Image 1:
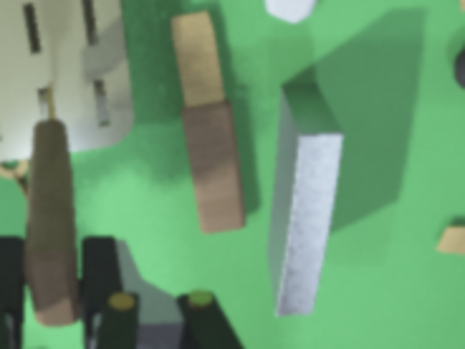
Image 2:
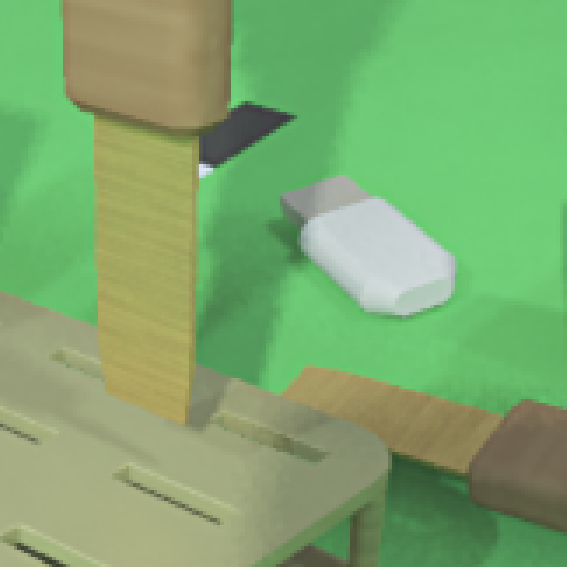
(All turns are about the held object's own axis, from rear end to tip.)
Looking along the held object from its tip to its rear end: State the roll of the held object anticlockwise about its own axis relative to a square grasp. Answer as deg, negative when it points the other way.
-7.8
